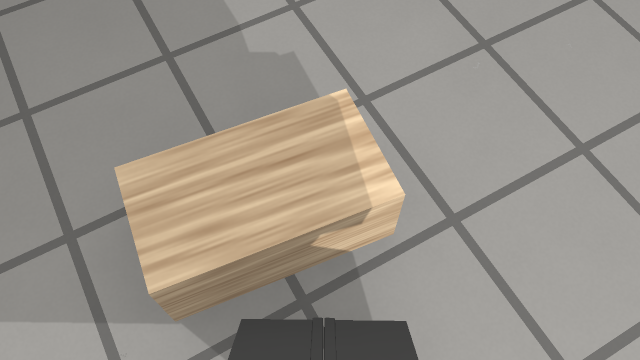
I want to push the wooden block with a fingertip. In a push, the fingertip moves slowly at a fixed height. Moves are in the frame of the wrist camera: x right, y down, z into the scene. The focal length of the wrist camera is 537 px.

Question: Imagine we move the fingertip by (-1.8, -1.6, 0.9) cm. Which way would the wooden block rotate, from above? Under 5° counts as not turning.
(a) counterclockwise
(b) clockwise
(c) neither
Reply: b

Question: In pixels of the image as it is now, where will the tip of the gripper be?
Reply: (230, 254)

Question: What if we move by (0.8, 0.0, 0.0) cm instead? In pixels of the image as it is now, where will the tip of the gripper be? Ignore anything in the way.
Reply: (367, 353)
